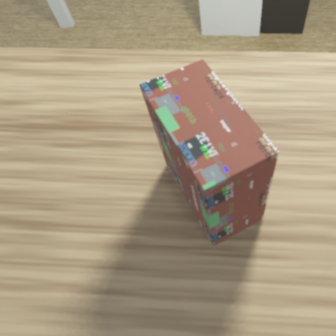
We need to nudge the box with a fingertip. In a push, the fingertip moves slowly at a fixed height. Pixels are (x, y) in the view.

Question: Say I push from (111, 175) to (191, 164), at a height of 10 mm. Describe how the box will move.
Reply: It slides, and turns clockwise by about 30° (seen from above).

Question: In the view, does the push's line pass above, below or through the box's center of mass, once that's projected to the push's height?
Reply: Above it

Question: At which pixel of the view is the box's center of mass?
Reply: (208, 159)
